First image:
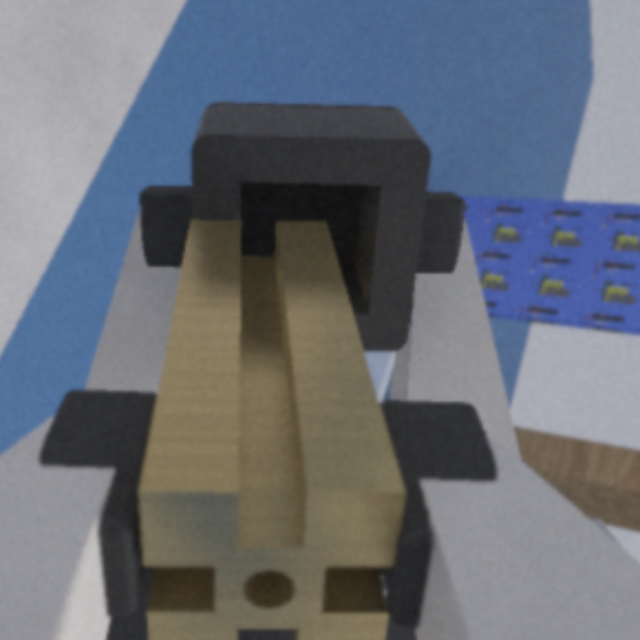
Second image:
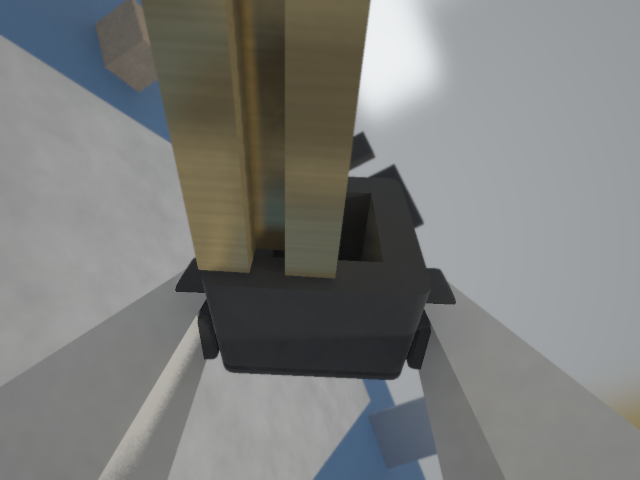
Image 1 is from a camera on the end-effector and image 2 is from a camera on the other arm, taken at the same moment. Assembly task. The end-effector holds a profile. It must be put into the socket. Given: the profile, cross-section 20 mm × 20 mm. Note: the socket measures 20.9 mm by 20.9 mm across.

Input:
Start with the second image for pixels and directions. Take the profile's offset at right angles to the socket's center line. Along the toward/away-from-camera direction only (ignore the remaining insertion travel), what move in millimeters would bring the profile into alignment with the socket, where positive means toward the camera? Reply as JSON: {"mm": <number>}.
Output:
{"mm": -4.6}

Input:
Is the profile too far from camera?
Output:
No

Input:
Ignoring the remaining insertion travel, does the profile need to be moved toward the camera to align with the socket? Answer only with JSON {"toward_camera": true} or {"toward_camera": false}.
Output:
{"toward_camera": false}

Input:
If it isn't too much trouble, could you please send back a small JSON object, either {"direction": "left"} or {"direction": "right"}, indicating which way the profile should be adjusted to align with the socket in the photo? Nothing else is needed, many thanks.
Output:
{"direction": "right"}

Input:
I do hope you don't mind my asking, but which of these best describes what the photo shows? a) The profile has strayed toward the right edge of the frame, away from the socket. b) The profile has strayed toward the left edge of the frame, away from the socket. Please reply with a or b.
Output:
b
